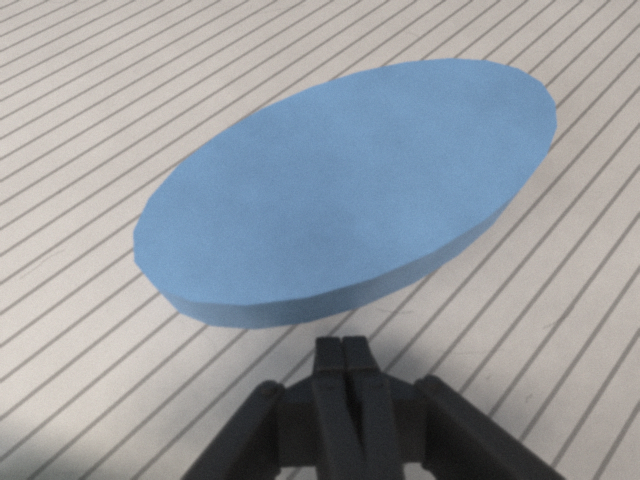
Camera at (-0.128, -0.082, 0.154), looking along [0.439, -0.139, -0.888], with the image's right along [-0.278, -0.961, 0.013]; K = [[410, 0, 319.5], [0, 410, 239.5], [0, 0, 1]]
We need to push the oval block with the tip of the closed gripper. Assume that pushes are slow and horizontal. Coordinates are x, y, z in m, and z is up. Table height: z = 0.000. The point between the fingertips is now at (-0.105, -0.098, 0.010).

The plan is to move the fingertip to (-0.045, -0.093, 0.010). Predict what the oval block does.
It slides, and turns clockwise by about 25° (seen from above).
